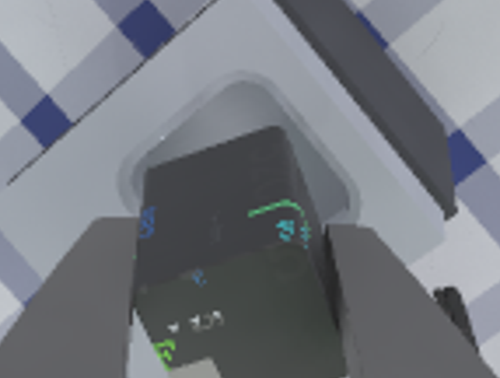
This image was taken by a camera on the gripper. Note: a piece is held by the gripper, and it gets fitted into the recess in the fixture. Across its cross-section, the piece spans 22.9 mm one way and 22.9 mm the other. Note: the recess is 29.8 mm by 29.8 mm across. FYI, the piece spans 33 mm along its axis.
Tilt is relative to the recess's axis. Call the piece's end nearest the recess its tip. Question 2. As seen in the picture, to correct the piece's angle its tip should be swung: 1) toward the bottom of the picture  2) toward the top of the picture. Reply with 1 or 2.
1
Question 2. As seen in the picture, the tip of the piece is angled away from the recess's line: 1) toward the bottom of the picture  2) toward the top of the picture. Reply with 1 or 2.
2
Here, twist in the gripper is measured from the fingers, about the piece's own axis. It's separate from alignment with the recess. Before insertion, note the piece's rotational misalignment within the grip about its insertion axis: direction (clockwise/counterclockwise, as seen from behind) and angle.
Counterclockwise, 23.4°
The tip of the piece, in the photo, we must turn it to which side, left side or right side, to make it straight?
right
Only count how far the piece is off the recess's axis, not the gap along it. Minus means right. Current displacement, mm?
-2.0 mm
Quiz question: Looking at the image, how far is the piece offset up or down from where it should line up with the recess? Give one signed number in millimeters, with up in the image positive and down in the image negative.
+1.1 mm
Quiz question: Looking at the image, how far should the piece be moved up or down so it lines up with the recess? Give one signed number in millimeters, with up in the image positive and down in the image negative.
-1.1 mm
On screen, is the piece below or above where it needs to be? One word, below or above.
above
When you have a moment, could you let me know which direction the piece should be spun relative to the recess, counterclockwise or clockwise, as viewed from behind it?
Counterclockwise
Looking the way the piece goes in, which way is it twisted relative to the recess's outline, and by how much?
Clockwise, 21.2°
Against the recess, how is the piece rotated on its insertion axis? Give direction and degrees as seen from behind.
Clockwise 21.2°
